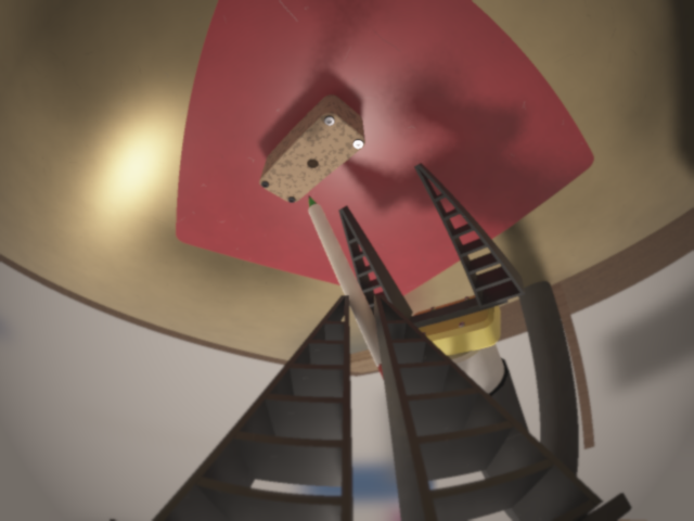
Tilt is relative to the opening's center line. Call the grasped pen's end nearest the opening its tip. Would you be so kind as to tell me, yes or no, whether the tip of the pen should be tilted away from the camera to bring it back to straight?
No
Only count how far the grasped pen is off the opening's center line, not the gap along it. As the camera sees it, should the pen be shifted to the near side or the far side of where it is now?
the near side
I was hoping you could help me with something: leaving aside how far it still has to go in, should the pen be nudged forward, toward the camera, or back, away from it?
forward
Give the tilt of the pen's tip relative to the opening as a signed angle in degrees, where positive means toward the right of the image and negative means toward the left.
-20°
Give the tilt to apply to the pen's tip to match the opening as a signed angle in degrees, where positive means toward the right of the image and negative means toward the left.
+20°
